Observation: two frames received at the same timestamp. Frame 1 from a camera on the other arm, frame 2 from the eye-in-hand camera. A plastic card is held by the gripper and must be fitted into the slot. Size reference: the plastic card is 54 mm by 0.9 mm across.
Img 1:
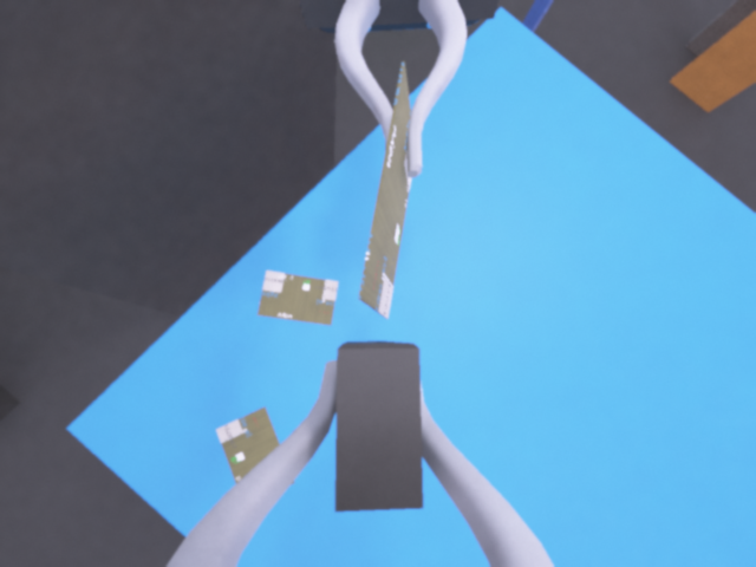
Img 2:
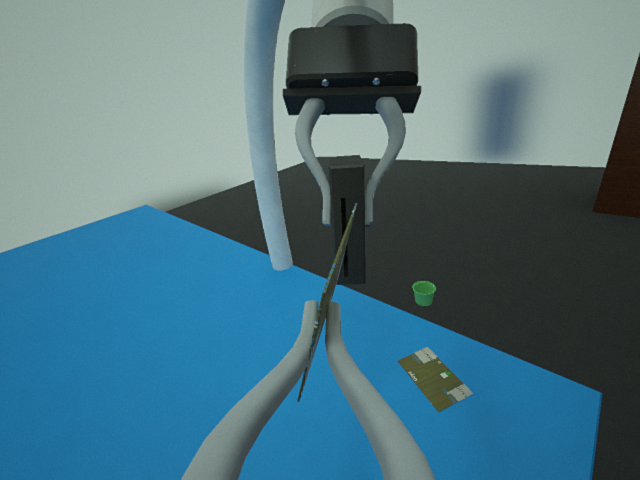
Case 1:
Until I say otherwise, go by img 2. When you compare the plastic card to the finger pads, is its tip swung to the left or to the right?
right
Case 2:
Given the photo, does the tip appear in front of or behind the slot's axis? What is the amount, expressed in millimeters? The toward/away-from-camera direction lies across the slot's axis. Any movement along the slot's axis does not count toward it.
2.4 mm in front
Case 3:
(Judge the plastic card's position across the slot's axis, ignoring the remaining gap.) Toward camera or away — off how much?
2.4 mm toward the camera.
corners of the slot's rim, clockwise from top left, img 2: x=340, y=197, x=345, y=197, x=348, y=277, x=344, y=277
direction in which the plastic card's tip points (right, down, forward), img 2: [0.23, -0.43, 0.88]
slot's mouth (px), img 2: x=344, y=240
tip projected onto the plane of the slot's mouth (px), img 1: x=376, y=341
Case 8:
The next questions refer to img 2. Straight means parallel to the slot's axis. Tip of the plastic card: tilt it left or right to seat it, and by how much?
Left by 10°
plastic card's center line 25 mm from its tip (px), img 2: x=339, y=265
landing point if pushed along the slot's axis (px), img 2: x=345, y=236
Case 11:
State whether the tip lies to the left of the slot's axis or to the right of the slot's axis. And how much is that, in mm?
0.6 mm right
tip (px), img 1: x=375, y=311
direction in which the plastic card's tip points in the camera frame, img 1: [-0.17, 0.97, -0.18]
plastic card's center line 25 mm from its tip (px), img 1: x=386, y=249
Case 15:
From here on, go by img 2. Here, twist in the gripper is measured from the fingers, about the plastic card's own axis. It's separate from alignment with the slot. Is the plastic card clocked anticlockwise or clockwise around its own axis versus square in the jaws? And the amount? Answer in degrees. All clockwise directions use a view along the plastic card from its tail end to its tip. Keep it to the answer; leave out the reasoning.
8 degrees clockwise
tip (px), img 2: x=346, y=244
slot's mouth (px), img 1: x=376, y=341
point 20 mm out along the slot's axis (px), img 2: x=345, y=254
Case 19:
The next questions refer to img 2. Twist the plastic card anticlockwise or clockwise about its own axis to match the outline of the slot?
anticlockwise
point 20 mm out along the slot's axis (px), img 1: x=376, y=290
